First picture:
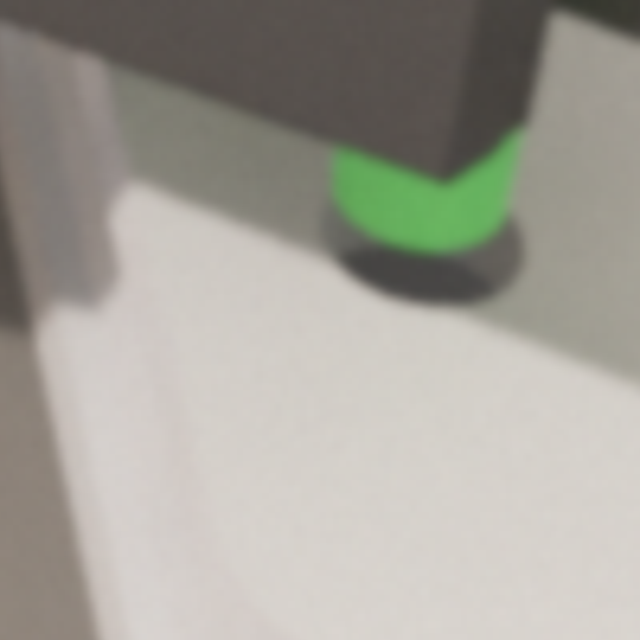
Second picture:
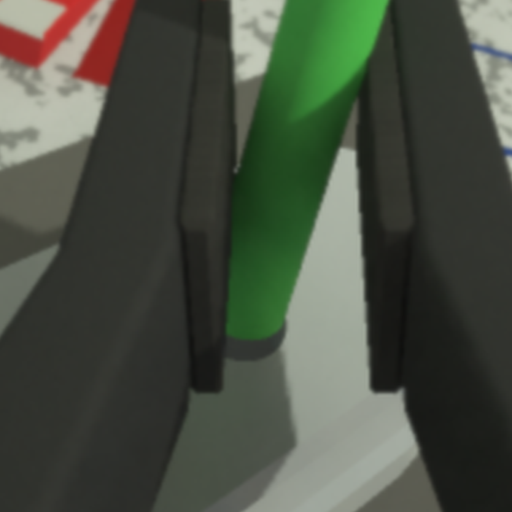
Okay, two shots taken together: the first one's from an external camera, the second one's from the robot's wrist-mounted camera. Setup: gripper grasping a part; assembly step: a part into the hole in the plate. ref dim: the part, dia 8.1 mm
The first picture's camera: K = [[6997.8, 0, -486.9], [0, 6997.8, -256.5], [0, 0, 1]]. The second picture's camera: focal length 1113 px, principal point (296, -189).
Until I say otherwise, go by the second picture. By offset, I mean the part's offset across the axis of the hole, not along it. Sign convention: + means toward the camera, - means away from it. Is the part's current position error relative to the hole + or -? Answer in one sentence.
The error is +.
